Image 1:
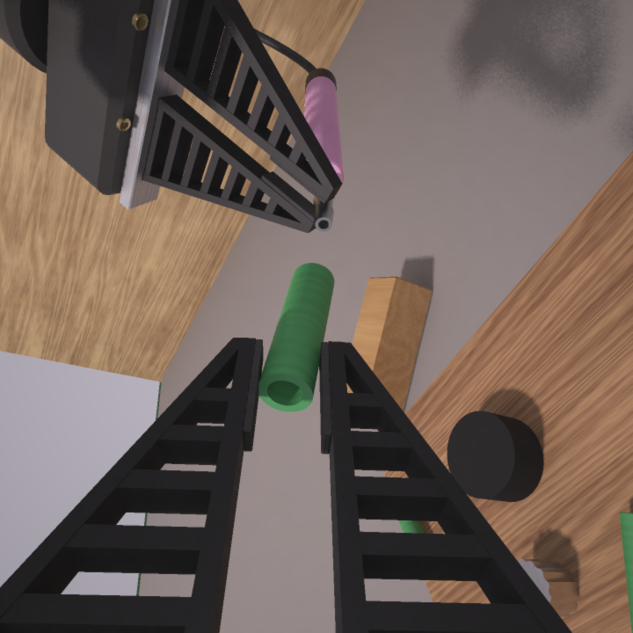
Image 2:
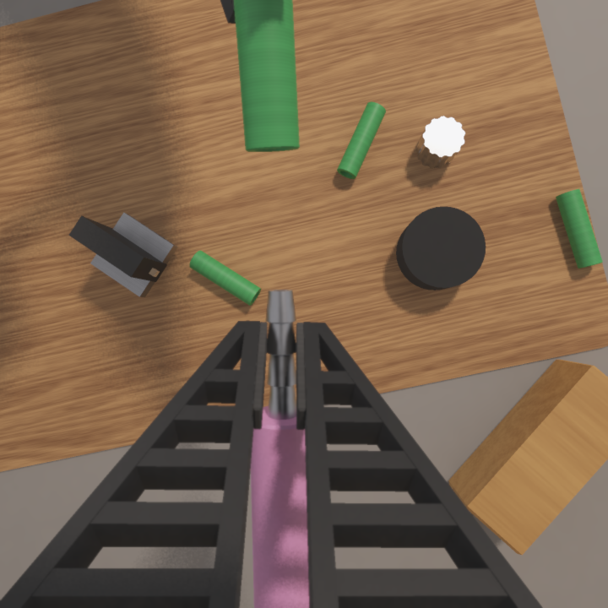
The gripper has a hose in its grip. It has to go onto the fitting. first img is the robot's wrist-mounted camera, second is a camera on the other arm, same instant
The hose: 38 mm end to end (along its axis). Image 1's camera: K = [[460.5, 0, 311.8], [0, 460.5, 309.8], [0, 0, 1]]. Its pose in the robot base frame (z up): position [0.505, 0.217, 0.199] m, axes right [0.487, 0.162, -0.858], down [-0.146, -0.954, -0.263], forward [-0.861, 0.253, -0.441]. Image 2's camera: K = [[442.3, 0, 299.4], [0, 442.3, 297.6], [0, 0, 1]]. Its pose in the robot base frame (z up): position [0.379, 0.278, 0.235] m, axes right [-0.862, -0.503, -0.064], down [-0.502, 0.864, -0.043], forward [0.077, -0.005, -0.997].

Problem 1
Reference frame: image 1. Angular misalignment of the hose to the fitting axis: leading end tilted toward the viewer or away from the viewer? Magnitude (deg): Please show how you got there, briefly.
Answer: Leading end at (313, 280)
30 mm back along its center line: (292, 362)
If it were straight, that would be at (313, 374)
The difference has a component of 10.1 px toward the viewer
At about 3.0 px/mm, that's 10.1 / 3.0 = 3.4 mm
Its rear end leans asin(3.4 / 30) = 7° that way, so its leading end points away from the viewer
Answer: 7 degrees away

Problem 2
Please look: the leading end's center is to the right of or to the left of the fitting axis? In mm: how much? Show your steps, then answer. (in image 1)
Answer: Leading end at (313, 280), fitting at (323, 224)
Gap along the axis ≈ 28.4 mm
Pushed straight on, it lands at (313, 217)
Its miss has a component of 9.7 px to the left
Scale that way ≈ 3.32 px/mm
Offset = 9.7 / 3.32 = 2.9 mm
Answer: 2.9 mm left

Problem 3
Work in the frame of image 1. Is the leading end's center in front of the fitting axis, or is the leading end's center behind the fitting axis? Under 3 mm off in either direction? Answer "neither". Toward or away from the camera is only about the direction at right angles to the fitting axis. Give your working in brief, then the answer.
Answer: Image 1: leading end at (313, 280), fitting at (323, 224)
Image 2: leading end at (272, 150), fitting at (280, 290)
Let g be the gap along the axis, d the offset away from image 1's camera, and s the offset to the right in image 1
s ≈ -2.9 mm
In image 1 it looks 13.9 mm out along the axis: 0.56 g + 0.83 d + 0.02 s = 13.9
In image 2 it looks 28.1 mm out along the axis: 1.0 g + 0.03 d + 0.06 s = 28.1
Solving: g = 28.3 mm, d = -2.3 mm
Answer: neither

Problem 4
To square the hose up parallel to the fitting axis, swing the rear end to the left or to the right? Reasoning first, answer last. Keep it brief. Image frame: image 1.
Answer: Leading end at (313, 280)
30 mm back along its center line: (292, 362)
If it were straight, that would be at (313, 374)
The difference has a component of 19.8 px to the left
At about 4.83 px/mm, that's 19.8 / 4.83 = 4.1 mm
Its rear end leans asin(4.1 / 30) = 8° that way, so its leading end points to the right
Answer: Right
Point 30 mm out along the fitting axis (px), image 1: (325, 291)
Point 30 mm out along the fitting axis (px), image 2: (277, 146)
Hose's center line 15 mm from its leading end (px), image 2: (267, 67)
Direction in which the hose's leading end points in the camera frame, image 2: [0.05, 0.96, 0.26]
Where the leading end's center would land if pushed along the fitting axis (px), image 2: (275, 291)

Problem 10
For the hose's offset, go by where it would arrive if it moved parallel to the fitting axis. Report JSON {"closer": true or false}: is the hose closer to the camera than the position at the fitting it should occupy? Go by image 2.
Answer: {"closer": true}

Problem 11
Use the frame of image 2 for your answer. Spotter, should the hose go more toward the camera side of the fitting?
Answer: No
